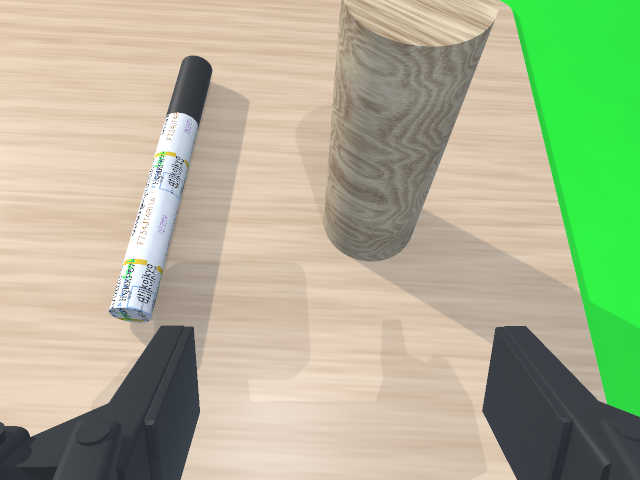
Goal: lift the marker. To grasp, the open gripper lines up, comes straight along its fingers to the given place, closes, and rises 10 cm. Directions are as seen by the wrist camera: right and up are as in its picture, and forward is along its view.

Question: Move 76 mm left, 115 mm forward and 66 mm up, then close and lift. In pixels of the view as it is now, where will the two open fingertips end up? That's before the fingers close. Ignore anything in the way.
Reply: [92, 158] and [238, 160]

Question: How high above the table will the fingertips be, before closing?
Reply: 14 mm

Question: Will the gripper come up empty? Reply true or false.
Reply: false

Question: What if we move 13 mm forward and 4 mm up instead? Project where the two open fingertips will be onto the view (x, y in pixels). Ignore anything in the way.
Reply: [210, 341] and [470, 341]

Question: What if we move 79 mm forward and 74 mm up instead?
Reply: [248, 122] and [419, 125]

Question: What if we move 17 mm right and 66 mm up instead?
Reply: [271, 74] and [560, 80]
